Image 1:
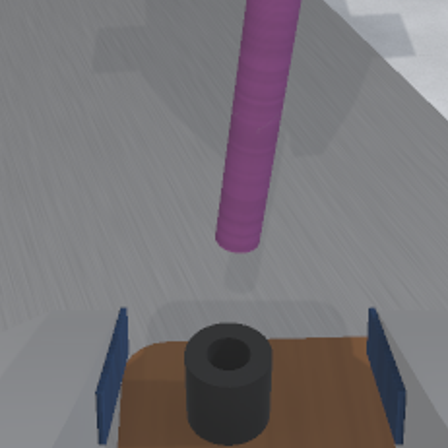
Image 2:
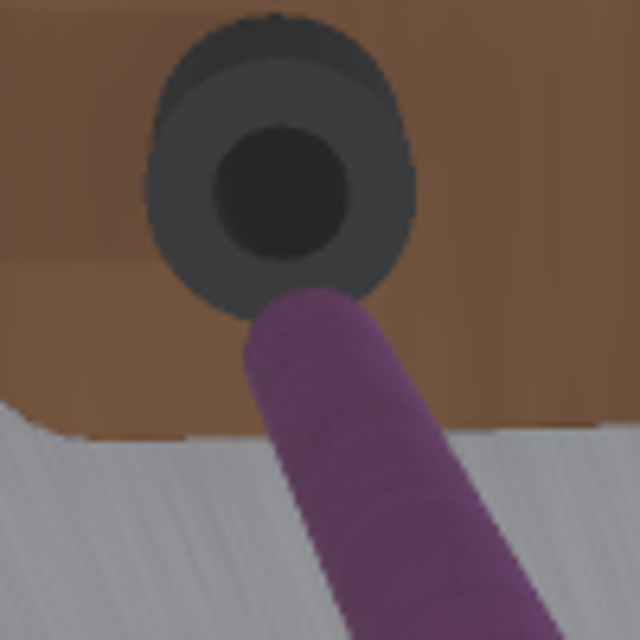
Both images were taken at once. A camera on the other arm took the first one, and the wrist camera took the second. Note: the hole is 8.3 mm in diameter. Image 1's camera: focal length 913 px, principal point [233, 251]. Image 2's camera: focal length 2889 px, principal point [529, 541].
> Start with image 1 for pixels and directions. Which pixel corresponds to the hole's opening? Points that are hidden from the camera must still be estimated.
[228, 353]

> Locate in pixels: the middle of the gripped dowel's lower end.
[237, 238]

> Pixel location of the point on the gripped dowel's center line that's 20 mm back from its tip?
[253, 135]

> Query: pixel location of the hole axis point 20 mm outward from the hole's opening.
[228, 273]

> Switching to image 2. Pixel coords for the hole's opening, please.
[281, 193]

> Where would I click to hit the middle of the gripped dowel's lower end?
[314, 358]

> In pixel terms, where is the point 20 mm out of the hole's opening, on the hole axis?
[285, 274]

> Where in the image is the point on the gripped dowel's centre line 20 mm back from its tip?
[372, 475]

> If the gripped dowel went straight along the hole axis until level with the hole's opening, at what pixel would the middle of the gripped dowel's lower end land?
[303, 227]

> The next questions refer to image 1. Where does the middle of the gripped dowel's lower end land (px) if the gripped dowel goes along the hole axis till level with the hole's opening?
[236, 362]

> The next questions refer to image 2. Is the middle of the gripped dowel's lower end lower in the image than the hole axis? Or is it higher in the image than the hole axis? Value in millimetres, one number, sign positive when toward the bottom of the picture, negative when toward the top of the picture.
2.1

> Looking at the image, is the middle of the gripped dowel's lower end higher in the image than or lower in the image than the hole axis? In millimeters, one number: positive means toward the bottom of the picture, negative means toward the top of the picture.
2.1

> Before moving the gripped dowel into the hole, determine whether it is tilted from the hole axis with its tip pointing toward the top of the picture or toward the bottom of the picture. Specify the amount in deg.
0°

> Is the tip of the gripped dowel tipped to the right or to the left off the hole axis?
Left

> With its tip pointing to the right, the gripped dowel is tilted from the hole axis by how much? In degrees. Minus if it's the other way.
-6
